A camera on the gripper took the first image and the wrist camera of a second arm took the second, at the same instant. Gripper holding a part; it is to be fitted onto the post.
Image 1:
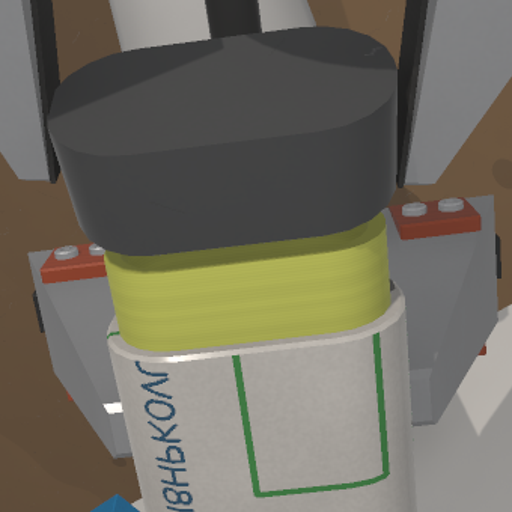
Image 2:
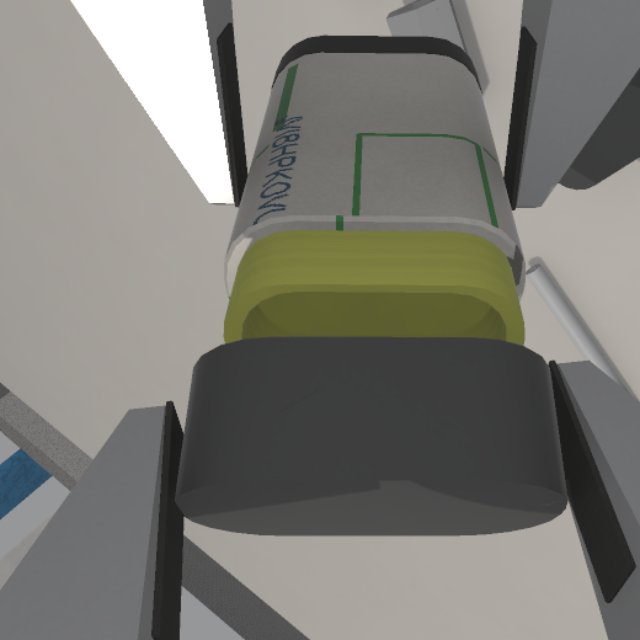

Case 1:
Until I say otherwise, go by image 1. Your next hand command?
Swing the part's back end 19° away from the camera, pivoting on its leading end. Then guide it straight on.

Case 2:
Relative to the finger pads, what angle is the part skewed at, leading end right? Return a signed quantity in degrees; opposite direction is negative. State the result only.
8

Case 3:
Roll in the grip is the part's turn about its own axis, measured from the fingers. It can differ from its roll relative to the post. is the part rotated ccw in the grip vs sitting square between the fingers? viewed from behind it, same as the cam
yes

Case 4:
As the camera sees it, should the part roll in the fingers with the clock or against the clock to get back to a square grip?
with the clock
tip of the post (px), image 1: (243, 234)
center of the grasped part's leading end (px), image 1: (234, 188)
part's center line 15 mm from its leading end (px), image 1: (221, 101)
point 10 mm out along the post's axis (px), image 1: (234, 170)
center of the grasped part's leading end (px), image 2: (372, 380)
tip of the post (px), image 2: (374, 343)
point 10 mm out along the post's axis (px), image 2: (374, 396)
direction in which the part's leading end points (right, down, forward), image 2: [0.00, -0.86, 0.50]
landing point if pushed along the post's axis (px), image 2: (372, 343)
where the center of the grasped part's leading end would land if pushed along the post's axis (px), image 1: (241, 234)
